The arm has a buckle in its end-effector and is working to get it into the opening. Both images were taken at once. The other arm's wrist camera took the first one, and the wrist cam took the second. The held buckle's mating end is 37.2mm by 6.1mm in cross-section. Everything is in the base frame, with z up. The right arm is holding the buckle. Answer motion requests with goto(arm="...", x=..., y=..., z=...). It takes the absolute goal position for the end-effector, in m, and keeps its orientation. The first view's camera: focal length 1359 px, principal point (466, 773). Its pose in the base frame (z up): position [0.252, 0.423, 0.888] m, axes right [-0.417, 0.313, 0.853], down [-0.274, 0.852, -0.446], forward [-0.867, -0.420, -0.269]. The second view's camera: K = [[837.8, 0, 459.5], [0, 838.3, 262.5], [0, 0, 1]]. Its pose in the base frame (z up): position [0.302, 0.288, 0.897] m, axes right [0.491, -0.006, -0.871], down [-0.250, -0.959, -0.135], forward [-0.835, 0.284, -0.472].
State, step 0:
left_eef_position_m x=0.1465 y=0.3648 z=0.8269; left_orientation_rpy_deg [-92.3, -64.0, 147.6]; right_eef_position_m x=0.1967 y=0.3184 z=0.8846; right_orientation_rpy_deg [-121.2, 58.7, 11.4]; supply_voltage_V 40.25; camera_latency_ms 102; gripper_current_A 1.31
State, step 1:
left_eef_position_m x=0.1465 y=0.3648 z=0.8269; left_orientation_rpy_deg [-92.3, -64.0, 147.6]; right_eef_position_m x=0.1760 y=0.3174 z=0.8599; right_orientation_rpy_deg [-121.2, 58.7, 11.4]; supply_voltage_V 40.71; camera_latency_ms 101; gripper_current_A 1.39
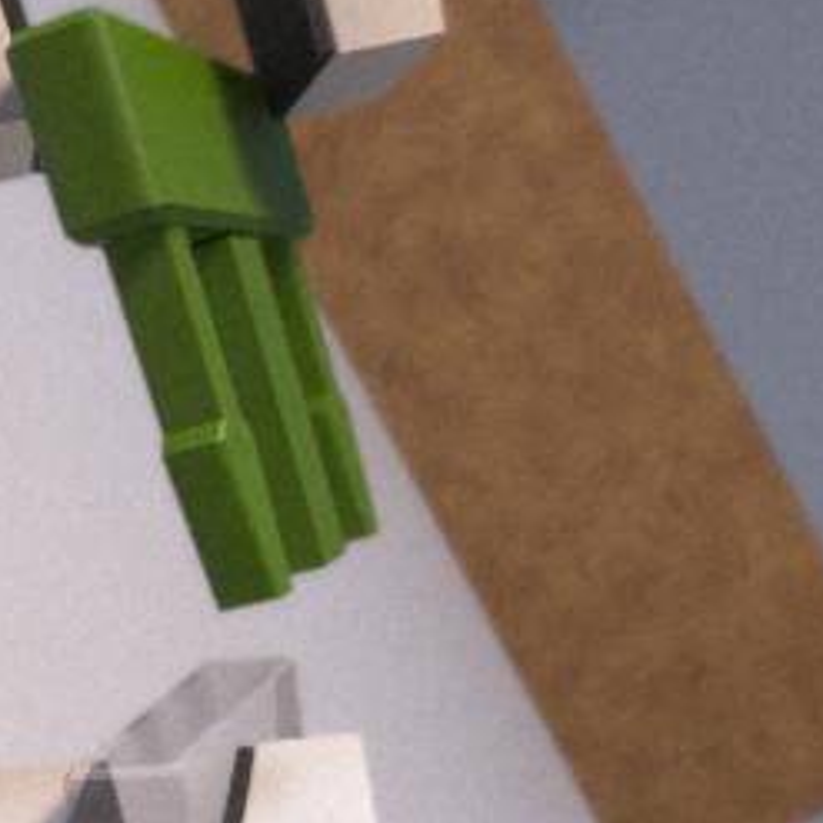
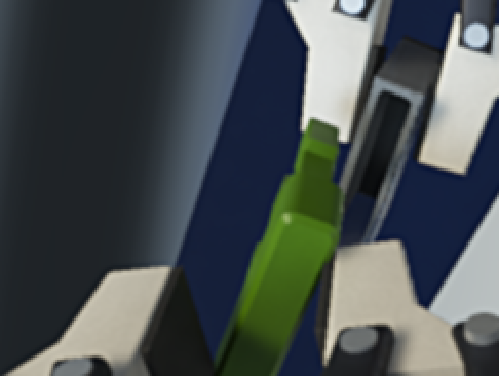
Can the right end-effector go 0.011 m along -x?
goto(arm="right", x=0.1650, y=0.3174, z=0.8599)

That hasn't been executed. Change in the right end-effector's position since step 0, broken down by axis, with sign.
x=-0.0207 y=-0.0010 z=-0.0247

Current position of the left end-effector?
x=0.1465 y=0.3648 z=0.8269
